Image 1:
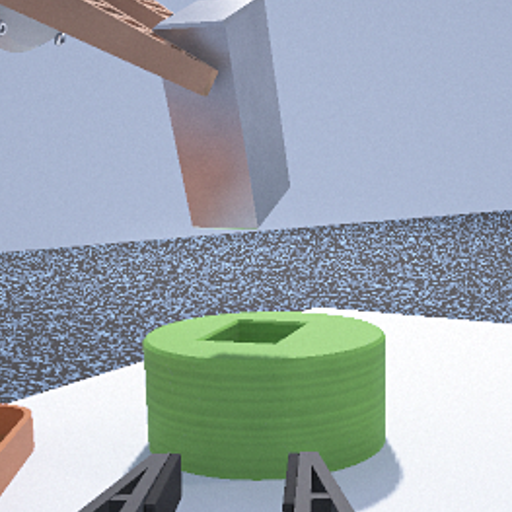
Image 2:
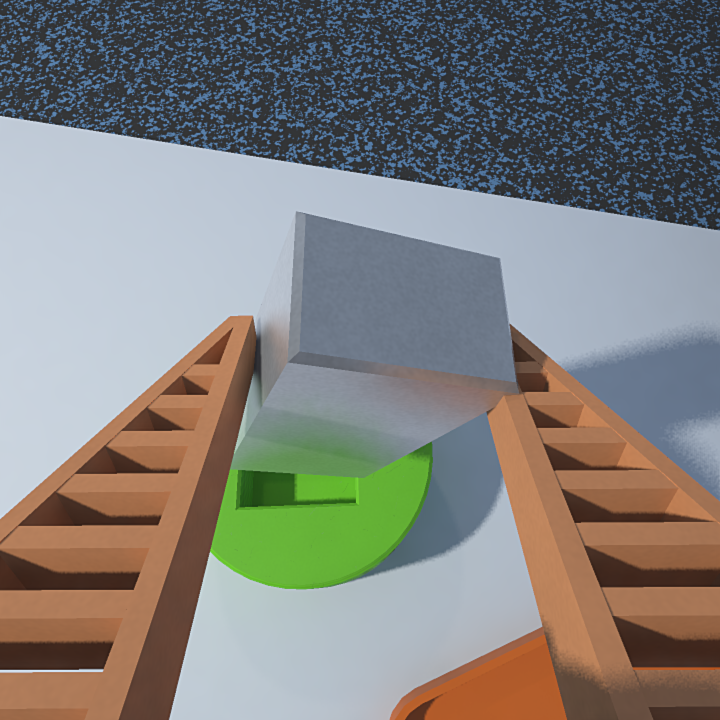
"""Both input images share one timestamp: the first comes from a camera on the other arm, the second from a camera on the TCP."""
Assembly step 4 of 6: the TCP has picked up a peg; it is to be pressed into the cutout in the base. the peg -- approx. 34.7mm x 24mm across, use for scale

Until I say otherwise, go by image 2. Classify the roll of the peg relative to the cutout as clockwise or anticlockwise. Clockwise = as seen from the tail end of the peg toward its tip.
clockwise
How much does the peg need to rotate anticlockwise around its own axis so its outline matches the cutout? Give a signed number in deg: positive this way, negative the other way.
2
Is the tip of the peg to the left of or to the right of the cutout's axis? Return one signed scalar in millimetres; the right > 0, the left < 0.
5.6
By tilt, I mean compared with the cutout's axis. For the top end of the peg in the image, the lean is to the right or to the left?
right
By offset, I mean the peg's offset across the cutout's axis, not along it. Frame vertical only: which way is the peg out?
Toward the bottom
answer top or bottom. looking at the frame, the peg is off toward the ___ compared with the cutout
bottom
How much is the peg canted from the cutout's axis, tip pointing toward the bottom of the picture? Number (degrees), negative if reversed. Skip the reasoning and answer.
1
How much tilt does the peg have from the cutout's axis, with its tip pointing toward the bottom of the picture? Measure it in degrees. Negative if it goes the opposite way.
1
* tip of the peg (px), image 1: (243, 209)
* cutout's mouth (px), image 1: (255, 330)
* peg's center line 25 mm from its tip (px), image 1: (231, 141)
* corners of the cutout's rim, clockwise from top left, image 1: (199, 339), (238, 319), (306, 322), (273, 343)
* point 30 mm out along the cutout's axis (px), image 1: (252, 249)
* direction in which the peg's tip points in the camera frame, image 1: [0.12, 0.85, 0.51]
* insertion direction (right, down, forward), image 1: [0.02, 0.98, 0.20]
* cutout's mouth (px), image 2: (298, 462)
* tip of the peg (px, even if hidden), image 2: (298, 427)
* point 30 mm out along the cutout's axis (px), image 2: (285, 439)
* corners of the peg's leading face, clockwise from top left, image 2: (238, 381), (357, 395), (357, 474), (230, 465)
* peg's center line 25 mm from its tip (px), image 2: (326, 396)
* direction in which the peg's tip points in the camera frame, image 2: [-0.34, 0.39, 0.86]
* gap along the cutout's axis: 44.7 mm
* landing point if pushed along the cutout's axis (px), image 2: (314, 464)
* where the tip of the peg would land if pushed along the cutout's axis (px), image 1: (247, 333)
